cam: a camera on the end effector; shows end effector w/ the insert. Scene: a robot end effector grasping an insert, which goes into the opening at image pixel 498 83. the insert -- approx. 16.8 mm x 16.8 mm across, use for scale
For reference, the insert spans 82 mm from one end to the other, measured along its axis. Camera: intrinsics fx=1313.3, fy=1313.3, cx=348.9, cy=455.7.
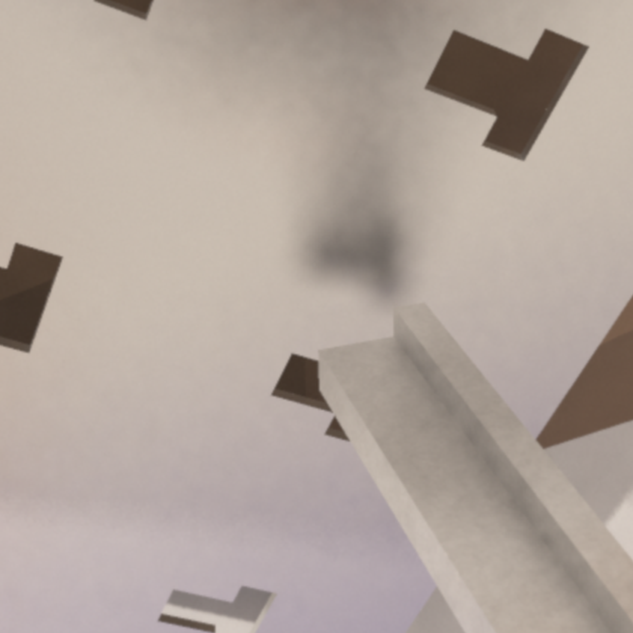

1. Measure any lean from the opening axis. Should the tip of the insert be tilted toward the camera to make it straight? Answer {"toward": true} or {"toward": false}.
{"toward": true}
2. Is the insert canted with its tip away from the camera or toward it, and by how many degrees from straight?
Tip away from the camera, 2°
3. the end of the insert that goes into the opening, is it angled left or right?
left
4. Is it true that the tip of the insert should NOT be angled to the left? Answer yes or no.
yes
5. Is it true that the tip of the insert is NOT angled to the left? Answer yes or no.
no
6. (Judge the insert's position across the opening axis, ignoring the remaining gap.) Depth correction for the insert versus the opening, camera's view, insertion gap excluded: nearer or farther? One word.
nearer
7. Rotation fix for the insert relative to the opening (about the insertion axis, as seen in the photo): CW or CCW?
CW
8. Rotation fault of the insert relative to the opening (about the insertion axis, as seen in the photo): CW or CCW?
CCW
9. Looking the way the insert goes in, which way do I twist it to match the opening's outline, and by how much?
Clockwise, 23°
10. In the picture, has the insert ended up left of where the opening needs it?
Yes
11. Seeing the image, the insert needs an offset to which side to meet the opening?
The right
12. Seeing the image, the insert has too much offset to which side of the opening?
The left
